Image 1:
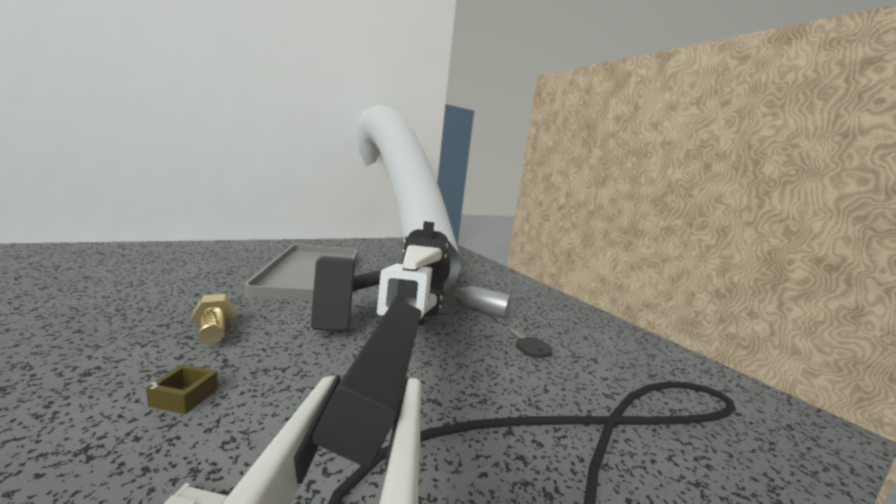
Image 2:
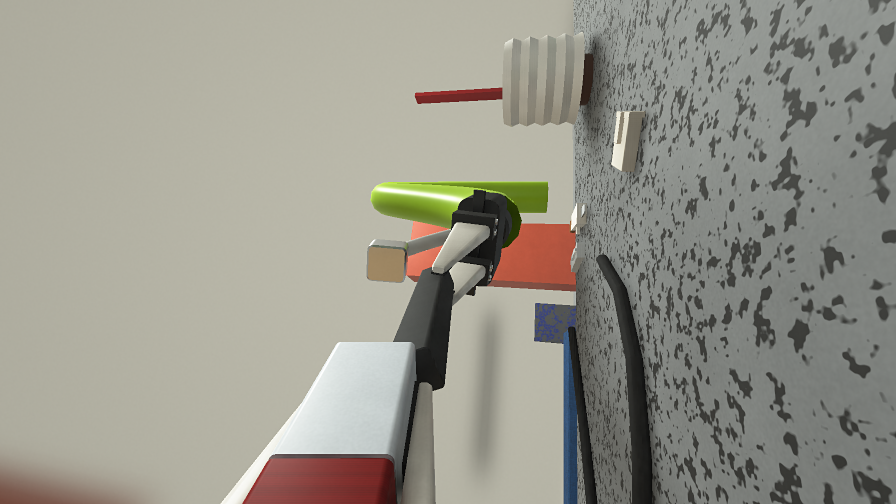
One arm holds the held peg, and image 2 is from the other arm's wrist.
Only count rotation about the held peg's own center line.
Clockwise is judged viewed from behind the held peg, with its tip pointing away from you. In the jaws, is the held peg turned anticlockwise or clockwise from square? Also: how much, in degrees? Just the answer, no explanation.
Clockwise, 26 degrees

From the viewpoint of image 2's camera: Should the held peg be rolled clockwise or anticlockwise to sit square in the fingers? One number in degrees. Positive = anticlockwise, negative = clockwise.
-26

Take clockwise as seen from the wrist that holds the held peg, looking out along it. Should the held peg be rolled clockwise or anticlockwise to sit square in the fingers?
Anticlockwise

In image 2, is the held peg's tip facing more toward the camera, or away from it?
Toward
